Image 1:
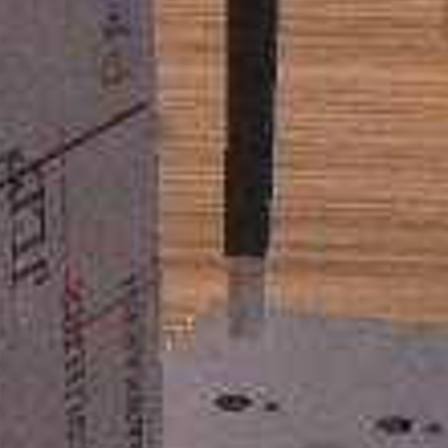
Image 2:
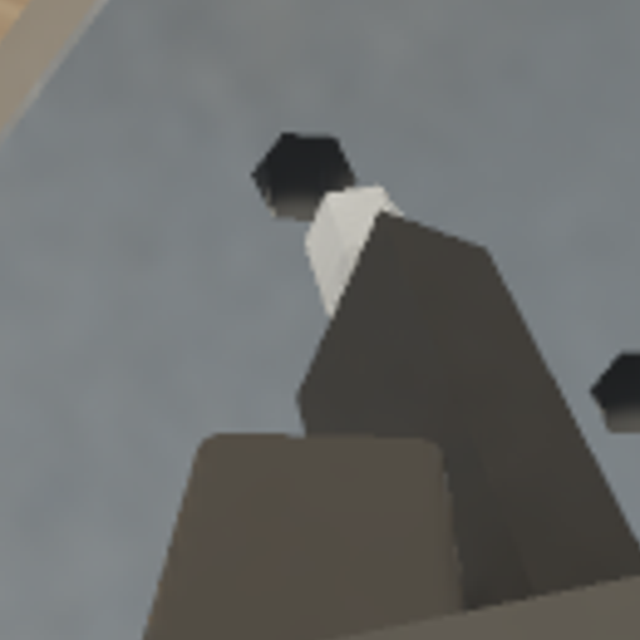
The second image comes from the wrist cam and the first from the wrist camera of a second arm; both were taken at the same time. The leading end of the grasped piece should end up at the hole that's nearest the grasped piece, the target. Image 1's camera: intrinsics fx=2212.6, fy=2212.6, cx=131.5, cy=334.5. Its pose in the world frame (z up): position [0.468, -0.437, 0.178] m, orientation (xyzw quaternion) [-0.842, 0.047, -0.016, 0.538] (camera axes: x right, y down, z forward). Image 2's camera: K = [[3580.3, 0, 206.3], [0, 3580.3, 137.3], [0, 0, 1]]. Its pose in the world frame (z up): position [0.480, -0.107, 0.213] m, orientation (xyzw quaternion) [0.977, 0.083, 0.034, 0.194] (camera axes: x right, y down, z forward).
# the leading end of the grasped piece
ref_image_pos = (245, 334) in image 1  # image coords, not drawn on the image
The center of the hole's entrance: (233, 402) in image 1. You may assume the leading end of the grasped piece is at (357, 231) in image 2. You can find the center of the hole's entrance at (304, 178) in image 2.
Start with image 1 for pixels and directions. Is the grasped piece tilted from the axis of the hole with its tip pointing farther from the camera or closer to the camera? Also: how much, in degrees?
5° closer
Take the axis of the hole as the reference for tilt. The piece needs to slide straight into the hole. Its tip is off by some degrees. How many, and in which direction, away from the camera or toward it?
5 degrees, toward the camera.
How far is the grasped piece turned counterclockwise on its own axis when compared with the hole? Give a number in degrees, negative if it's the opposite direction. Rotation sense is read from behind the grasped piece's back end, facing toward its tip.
13
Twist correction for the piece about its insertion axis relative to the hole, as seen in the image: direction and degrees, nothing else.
clockwise 13°
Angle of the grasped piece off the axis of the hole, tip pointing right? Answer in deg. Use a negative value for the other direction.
-1
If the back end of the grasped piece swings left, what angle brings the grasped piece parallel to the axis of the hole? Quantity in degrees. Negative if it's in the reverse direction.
1
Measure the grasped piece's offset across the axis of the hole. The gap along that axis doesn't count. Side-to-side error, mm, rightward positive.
1.6 mm
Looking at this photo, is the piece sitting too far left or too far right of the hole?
It's sitting too far right.
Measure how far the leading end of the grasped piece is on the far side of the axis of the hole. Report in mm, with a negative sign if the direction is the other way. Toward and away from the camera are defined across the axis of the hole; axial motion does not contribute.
1.7
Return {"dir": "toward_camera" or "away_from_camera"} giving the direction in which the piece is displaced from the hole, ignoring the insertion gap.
{"dir": "away_from_camera"}
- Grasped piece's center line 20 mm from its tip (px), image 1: (248, 188)
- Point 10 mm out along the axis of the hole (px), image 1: (233, 334)
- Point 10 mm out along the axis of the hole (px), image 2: (316, 259)
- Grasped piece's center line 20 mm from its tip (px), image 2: (414, 387)
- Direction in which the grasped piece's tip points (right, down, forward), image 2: [-0.08, -0.31, 0.95]
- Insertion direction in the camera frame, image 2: [-0.03, -0.38, 0.92]
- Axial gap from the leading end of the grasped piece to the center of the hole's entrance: 9.2 mm
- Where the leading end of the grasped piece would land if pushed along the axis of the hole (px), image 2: (344, 158)
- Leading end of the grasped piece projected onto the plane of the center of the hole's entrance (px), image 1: (245, 397)
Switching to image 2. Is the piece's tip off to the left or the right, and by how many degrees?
The left, 4°
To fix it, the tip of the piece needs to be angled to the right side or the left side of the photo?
It needs to be angled to the right side.
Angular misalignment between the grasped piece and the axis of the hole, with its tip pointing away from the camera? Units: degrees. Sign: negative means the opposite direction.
4
